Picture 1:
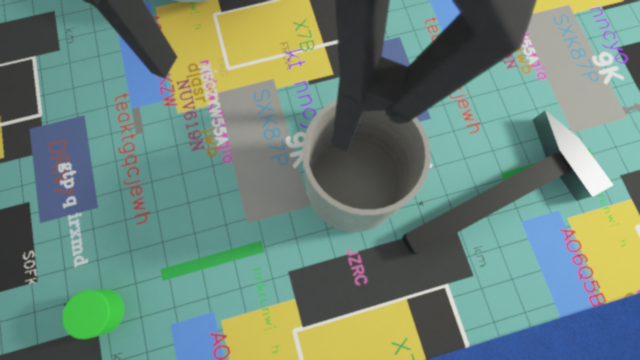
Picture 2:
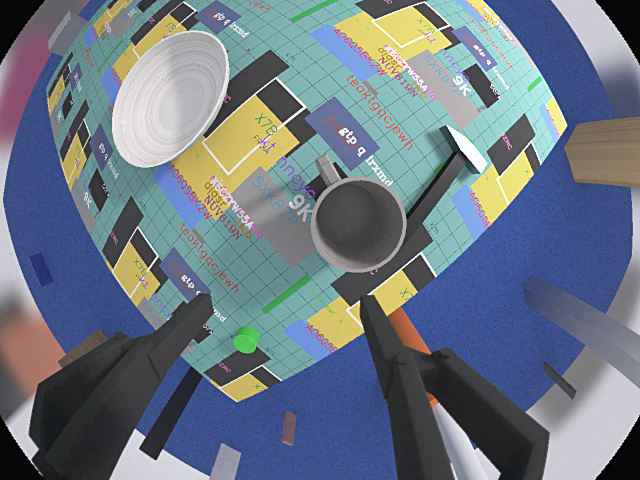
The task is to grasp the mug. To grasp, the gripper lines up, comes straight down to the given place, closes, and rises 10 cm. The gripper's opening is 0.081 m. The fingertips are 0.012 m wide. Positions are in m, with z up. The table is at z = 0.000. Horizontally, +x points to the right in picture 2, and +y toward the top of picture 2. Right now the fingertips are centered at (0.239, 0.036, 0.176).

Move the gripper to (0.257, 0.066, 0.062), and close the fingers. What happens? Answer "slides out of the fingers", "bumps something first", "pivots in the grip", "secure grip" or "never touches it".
secure grip

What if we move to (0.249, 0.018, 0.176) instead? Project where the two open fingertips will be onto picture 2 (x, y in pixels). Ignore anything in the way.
(232, 331) and (374, 332)

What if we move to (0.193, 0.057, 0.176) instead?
(145, 264) and (267, 267)
